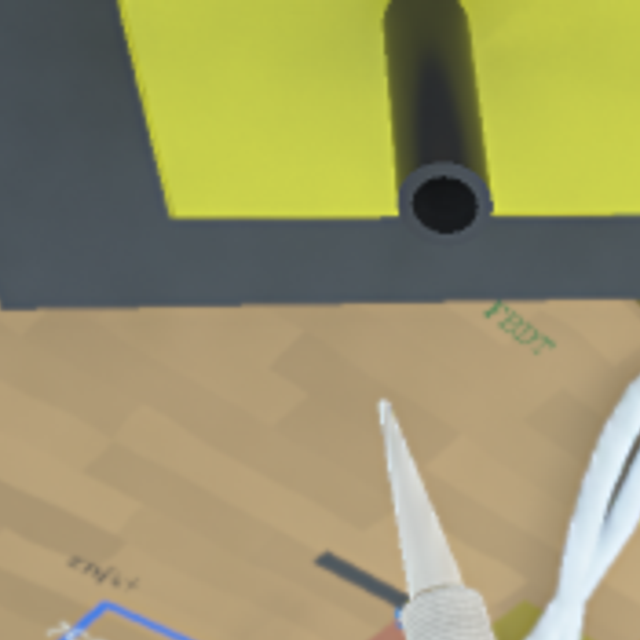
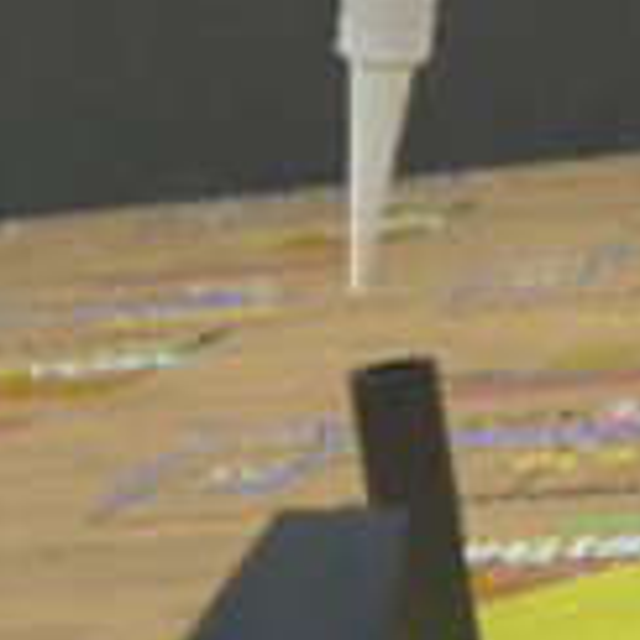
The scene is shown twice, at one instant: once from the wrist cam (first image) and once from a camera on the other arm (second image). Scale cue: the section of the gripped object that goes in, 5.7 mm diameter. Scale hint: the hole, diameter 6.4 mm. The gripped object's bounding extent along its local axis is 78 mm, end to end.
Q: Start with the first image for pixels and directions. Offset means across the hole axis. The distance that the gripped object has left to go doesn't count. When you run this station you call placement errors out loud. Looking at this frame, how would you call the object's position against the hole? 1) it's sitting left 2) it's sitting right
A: 1

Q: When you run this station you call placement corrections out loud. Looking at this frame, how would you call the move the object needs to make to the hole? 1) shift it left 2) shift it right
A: 2

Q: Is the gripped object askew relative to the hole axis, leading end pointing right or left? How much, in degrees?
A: Left, 10.0°

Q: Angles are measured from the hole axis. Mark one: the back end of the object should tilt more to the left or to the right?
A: left

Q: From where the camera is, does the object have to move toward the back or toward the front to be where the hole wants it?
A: front

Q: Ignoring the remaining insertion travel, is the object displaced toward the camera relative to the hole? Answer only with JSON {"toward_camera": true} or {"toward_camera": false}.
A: {"toward_camera": false}

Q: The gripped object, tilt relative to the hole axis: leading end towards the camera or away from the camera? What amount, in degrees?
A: Towards, 14.3°

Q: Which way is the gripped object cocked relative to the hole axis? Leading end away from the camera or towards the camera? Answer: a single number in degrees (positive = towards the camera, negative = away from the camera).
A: 14.3
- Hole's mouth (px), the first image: (445, 205)
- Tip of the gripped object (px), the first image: (383, 404)
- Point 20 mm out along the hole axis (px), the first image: (459, 345)
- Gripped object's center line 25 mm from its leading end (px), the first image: (445, 621)
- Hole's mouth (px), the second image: (392, 368)
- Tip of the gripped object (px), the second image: (358, 292)
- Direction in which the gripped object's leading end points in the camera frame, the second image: [-0.11, 0.97, 0.22]
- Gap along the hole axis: 11 mm
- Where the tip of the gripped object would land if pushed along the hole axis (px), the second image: (376, 404)
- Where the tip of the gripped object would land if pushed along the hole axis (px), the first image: (378, 331)
